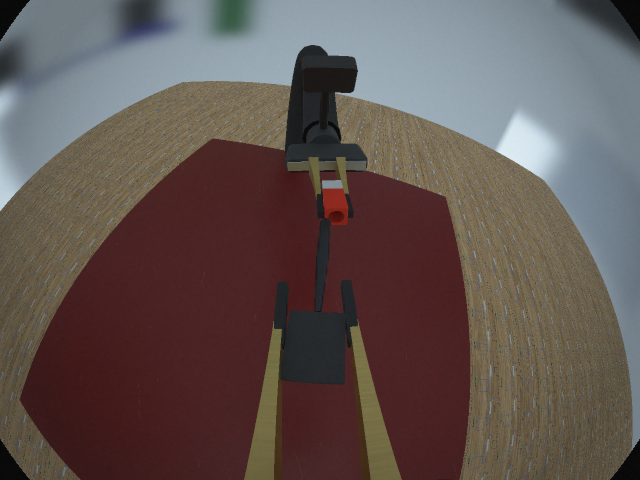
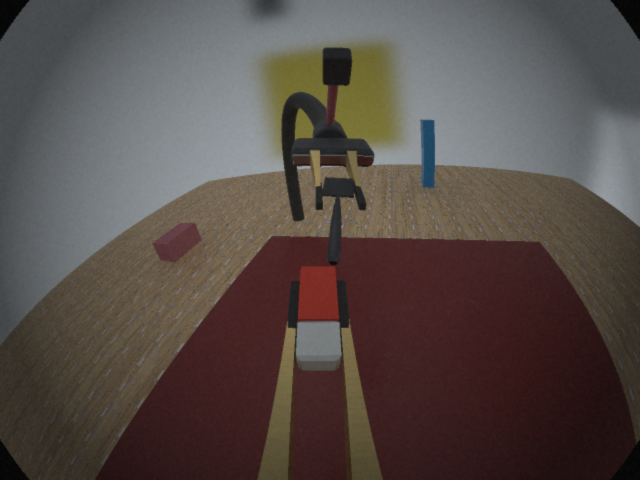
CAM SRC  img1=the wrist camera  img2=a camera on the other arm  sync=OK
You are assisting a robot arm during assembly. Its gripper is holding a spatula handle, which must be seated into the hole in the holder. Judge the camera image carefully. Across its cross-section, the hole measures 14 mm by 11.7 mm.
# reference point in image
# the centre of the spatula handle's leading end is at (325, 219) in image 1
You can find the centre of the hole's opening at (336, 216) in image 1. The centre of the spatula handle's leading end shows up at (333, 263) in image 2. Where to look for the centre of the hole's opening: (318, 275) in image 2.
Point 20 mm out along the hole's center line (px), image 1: (338, 231)
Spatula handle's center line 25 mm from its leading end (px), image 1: (324, 239)
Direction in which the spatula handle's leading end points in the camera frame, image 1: [0.07, -0.64, 0.77]
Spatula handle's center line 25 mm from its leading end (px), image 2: (335, 238)
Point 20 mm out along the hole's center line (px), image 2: (317, 253)
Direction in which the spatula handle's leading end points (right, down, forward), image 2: [-0.09, 0.63, -0.77]
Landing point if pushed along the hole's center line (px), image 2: (333, 272)
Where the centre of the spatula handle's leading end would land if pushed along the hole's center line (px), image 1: (325, 214)
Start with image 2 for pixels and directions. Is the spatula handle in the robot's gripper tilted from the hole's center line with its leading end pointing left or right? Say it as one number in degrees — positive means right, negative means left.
-6.0
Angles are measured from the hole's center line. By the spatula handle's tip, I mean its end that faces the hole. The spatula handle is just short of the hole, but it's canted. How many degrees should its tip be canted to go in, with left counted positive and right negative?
-6.0°
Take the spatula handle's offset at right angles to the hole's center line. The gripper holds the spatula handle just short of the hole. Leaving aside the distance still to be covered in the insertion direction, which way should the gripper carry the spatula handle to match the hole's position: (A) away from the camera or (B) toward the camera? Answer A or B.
A
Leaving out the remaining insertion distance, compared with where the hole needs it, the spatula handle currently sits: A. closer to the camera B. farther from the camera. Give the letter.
A
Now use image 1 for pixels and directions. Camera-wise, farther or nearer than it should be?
Nearer
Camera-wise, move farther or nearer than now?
Farther
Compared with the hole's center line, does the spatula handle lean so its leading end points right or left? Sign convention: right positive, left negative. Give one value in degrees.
6.0
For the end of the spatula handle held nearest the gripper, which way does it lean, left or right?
left
